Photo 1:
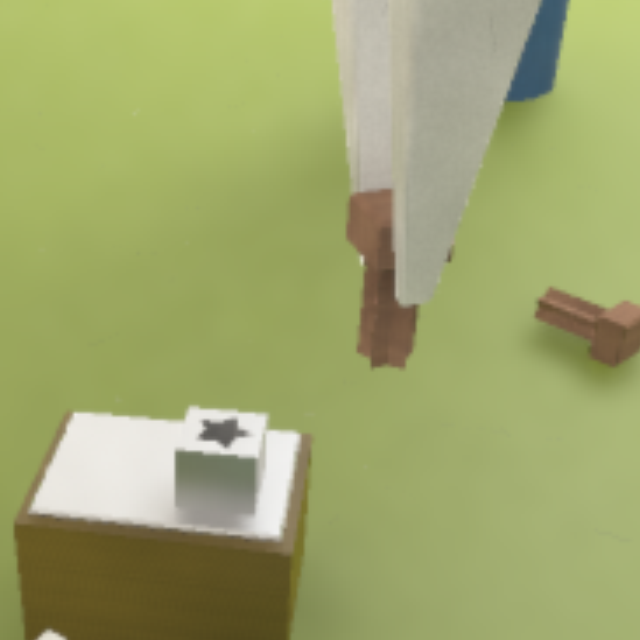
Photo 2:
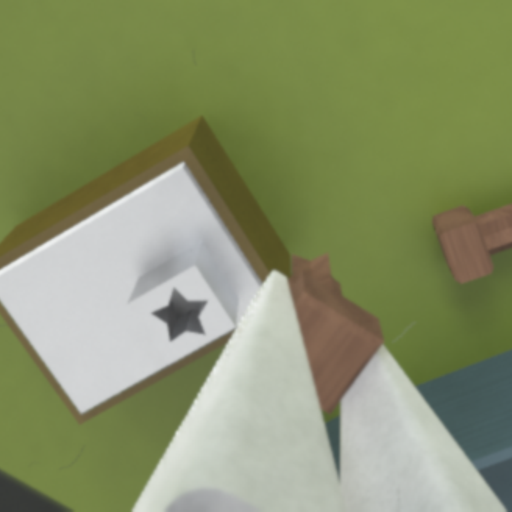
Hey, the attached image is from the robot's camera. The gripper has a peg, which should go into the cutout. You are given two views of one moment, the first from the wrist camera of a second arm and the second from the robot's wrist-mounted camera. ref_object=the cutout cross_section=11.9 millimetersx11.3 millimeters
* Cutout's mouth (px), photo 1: [222, 431]
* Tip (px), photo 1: [385, 357]
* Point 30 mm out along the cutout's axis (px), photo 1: [225, 292]
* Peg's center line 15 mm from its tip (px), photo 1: [393, 282]
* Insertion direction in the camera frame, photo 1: [0.02, 0.81, 0.59]
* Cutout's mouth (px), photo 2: [181, 315]
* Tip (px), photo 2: [310, 276]
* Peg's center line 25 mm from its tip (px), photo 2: [316, 341]
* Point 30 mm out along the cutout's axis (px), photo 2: [161, 392]
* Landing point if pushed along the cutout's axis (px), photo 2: [307, 239]
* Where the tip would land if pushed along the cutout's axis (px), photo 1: [375, 444]
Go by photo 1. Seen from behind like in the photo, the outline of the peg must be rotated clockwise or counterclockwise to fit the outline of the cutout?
clockwise
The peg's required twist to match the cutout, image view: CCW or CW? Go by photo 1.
CW
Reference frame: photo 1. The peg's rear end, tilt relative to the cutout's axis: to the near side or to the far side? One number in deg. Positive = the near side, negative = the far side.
0
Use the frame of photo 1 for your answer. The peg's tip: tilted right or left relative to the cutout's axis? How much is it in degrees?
0°
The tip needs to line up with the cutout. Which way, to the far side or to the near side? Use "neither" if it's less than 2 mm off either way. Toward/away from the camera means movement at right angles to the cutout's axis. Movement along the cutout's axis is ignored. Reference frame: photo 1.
neither
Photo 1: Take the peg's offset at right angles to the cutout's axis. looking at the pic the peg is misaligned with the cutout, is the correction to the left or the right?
to the left
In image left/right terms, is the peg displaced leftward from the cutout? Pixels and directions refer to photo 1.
No
